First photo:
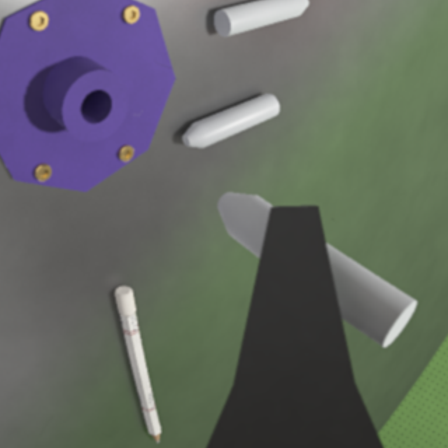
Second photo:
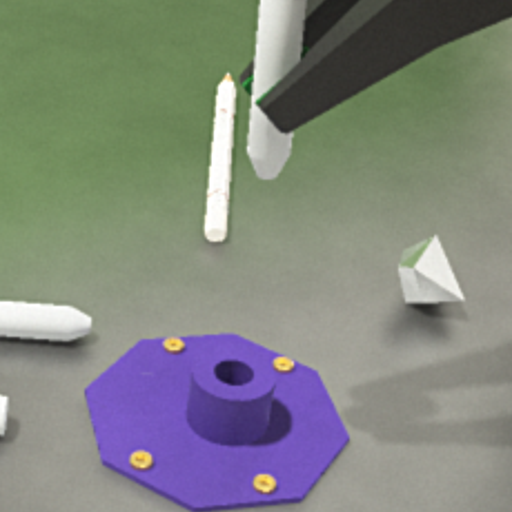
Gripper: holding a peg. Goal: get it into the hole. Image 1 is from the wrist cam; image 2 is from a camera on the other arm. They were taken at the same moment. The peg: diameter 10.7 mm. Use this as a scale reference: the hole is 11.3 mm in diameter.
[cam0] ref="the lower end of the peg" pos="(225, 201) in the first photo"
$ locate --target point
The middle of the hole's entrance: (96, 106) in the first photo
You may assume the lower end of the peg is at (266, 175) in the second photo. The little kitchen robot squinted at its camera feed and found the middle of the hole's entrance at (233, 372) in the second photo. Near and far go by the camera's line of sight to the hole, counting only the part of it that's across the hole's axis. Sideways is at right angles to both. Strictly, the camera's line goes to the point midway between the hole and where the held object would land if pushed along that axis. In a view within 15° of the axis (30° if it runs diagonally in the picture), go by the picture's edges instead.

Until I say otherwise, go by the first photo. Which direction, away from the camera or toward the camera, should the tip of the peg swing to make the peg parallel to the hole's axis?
away
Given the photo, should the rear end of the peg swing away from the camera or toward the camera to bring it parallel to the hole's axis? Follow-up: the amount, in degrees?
toward, 7 deg
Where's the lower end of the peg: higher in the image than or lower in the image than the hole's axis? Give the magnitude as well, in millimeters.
lower, 0.5 mm
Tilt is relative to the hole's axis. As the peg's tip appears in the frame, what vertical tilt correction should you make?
Tip tilted down
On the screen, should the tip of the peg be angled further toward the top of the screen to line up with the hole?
No
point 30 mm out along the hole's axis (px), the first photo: (146, 143)
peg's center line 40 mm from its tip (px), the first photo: (369, 303)
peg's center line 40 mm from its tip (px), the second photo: (281, 20)
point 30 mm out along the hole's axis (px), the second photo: (246, 286)
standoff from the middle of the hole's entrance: 64.4 mm
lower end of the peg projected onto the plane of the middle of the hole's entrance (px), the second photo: (236, 372)
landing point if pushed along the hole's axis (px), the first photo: (94, 107)
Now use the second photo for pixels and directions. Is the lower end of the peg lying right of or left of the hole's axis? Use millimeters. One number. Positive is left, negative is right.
-0.7
